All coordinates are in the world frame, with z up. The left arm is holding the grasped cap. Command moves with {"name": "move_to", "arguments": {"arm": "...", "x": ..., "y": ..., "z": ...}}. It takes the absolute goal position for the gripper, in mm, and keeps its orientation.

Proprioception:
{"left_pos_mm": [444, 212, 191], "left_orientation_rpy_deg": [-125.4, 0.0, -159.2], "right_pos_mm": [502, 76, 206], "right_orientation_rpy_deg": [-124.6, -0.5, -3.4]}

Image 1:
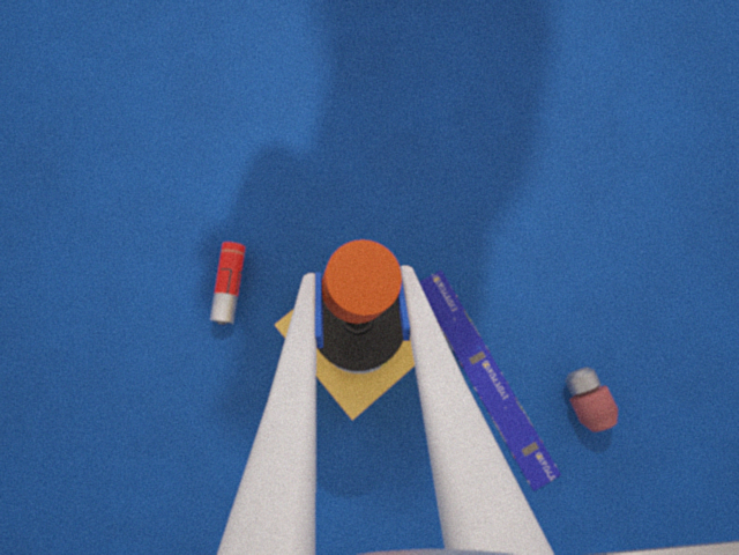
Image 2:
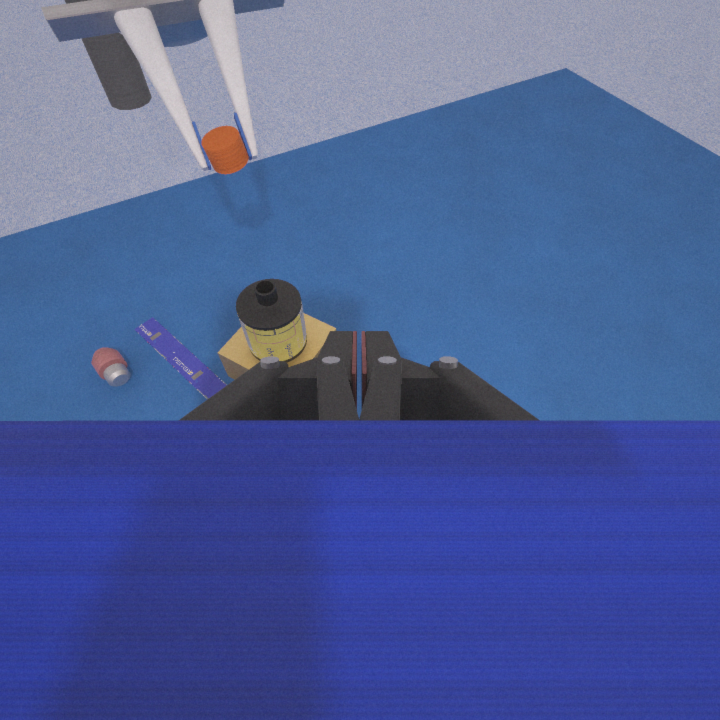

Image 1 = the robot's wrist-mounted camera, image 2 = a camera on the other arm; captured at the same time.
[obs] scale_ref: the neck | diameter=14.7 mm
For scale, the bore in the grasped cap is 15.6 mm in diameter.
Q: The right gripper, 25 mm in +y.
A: {"name": "move_to", "arguments": {"arm": "right", "x": 502, "y": 101, "z": 206}}
